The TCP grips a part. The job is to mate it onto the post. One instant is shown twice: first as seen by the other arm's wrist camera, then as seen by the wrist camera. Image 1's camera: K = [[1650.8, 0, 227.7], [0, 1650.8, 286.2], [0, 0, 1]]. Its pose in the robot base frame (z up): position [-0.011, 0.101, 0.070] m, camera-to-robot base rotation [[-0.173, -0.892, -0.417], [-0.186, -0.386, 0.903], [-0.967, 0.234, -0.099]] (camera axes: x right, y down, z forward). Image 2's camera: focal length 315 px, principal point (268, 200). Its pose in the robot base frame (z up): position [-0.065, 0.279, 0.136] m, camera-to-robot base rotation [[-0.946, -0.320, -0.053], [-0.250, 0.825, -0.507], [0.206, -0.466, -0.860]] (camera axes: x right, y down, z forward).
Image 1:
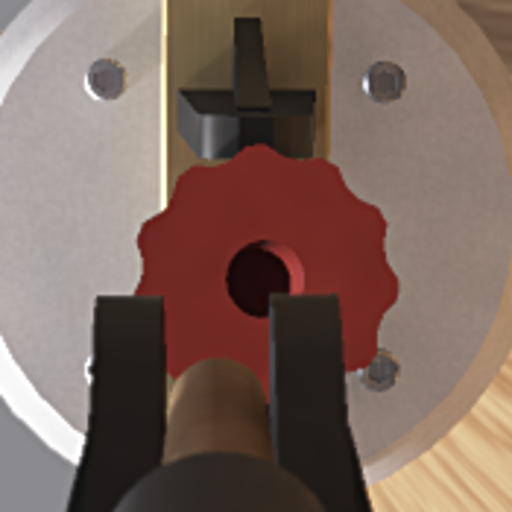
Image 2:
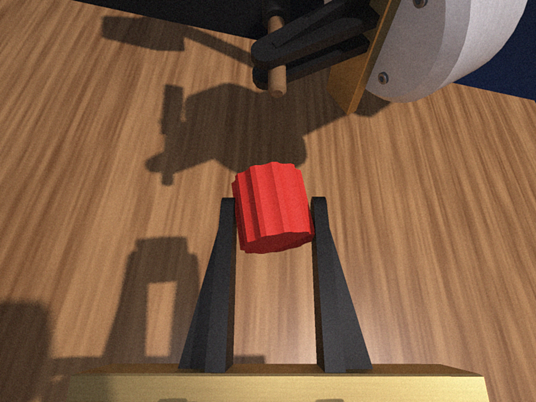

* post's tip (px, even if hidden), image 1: (218, 401)
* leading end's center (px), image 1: (265, 279)
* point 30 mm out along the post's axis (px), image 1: (217, 323)
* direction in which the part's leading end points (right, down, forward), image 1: [0.02, -0.02, -1.00]
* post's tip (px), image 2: (277, 94)
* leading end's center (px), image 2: (266, 179)
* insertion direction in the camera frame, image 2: [0.00, -0.93, 0.36]
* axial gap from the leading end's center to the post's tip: 30 mm
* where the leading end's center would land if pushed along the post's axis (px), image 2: (266, 101)
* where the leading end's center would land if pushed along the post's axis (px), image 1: (279, 345)
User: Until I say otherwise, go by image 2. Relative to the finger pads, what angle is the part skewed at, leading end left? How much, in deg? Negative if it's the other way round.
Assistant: 9
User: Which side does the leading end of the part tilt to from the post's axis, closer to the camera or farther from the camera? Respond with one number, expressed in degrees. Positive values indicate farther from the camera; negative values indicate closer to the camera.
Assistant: 1
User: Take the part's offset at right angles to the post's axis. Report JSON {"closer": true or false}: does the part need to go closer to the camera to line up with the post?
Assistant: {"closer": true}
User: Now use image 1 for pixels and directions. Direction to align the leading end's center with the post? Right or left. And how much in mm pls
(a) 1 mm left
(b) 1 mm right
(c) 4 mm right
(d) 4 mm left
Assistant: d
